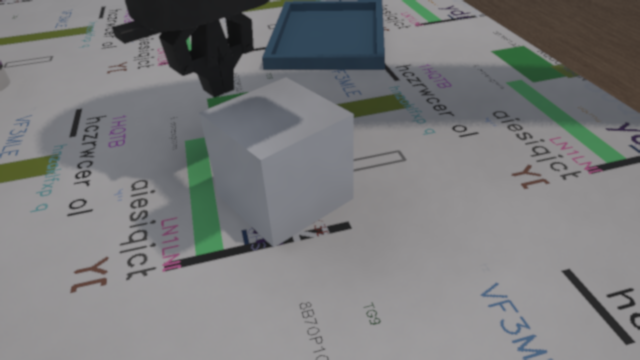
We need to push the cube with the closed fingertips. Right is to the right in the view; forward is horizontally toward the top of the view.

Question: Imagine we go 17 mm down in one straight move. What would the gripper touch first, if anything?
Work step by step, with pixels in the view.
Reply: Path of the gripper's tip: (218, 89) to (223, 113)
Height above the table: 49 mm to 32 mm
Nothing is in the way.
Answer: Nothing
